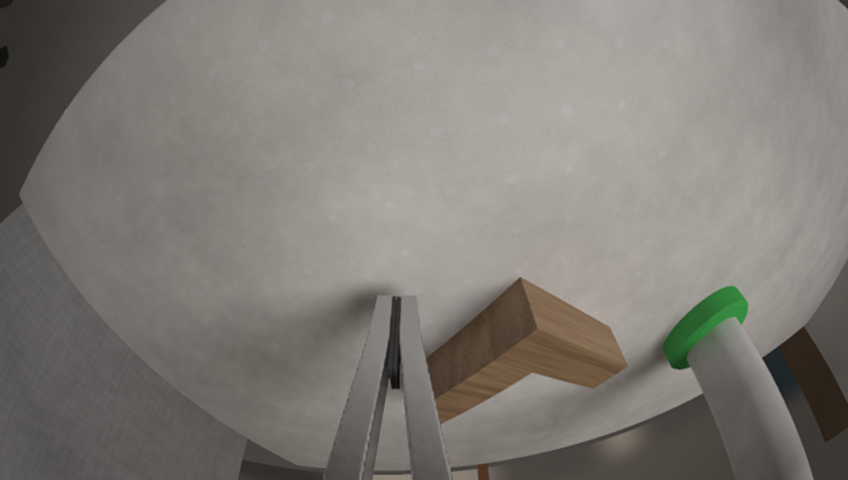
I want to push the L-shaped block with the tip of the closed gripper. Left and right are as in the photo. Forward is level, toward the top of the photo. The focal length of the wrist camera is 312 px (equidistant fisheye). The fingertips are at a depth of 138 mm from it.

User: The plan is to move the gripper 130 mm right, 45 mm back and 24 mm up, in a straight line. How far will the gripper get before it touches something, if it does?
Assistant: About 34 mm

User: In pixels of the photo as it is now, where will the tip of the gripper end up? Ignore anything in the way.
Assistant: (623, 375)
